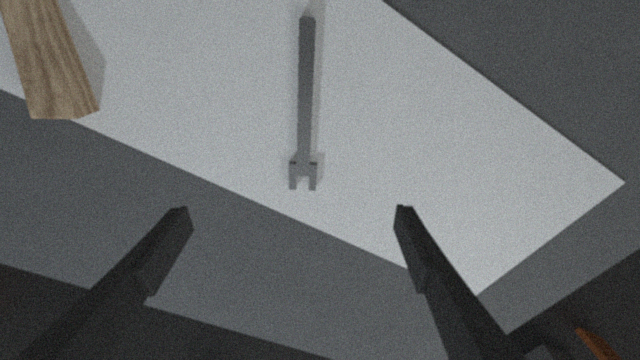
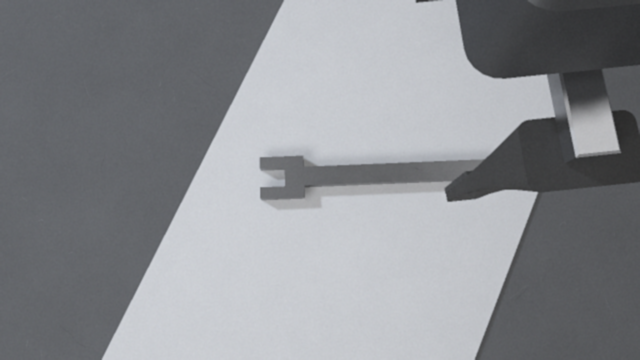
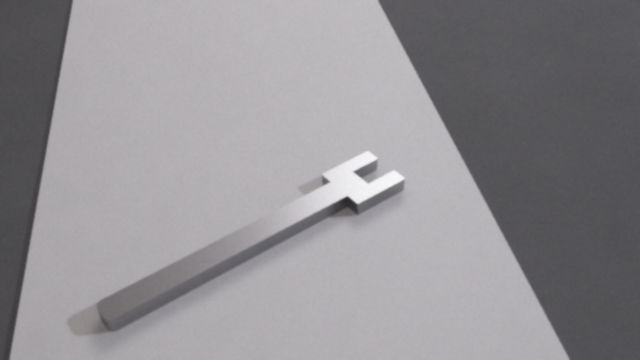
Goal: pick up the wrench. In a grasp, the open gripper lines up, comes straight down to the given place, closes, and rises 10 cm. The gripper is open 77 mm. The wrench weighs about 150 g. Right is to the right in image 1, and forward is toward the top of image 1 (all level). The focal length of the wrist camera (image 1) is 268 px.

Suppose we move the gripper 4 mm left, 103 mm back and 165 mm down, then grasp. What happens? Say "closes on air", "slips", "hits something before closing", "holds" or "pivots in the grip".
closes on air

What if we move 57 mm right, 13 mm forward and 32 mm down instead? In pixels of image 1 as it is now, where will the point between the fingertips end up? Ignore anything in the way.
(420, 150)
